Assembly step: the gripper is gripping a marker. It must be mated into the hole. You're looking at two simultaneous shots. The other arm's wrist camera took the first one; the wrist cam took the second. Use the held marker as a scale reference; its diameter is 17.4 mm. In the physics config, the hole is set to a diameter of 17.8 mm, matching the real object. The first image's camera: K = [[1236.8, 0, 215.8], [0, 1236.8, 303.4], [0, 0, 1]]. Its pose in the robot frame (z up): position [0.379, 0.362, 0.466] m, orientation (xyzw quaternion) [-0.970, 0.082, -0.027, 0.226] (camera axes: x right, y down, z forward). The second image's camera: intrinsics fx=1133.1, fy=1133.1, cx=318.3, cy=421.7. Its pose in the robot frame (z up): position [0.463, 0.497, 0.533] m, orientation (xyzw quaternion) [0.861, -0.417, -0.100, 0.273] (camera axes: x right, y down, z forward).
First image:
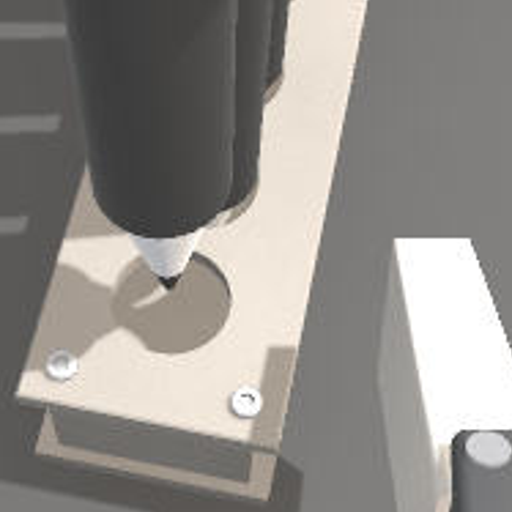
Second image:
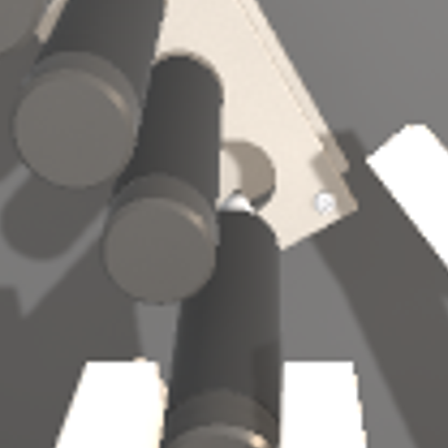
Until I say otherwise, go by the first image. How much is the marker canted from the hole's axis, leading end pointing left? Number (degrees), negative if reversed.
-1
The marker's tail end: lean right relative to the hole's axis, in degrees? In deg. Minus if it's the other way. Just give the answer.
-1
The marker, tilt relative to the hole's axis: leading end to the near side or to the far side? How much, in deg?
Near side, 1°
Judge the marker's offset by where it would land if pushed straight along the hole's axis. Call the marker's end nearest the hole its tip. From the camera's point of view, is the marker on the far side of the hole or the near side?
The near side
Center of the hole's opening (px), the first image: (171, 299)
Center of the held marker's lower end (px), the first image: (169, 284)
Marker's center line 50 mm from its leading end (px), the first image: (154, 66)
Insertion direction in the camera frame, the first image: [-0.02, 0.44, 0.90]
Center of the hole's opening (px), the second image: (235, 179)
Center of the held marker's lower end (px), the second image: (236, 193)
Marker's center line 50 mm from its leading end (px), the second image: (230, 304)
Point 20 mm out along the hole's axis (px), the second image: (234, 217)
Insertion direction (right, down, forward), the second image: [-0.06, -0.55, 0.83]
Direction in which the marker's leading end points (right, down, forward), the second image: [-0.04, -0.55, 0.83]
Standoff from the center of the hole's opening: 6.3 mm
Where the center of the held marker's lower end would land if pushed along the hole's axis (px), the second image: (236, 182)
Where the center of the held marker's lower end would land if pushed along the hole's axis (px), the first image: (170, 303)
